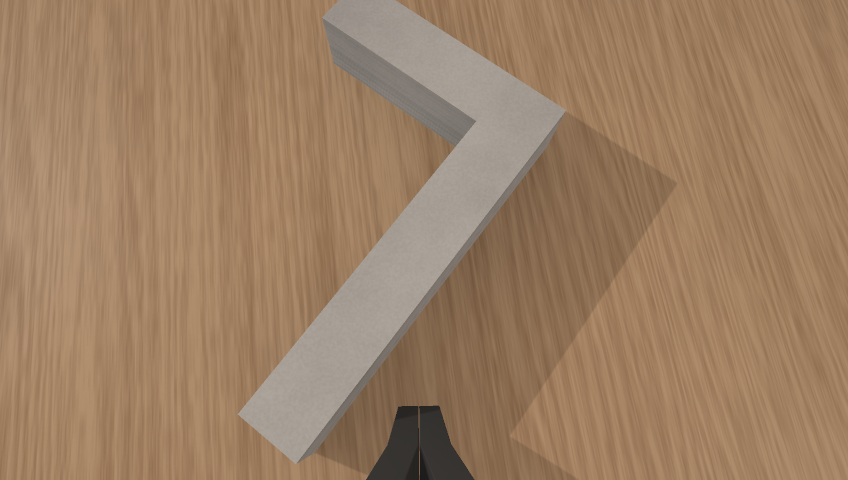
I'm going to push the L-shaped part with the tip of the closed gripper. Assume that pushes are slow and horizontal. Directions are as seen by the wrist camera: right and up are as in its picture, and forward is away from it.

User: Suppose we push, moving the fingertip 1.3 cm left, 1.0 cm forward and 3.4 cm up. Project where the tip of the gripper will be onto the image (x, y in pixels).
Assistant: (373, 297)

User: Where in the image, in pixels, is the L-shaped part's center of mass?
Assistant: (416, 192)

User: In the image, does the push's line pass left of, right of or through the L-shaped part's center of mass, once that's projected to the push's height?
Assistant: Left of it

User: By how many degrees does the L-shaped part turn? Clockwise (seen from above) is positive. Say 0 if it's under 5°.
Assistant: 15
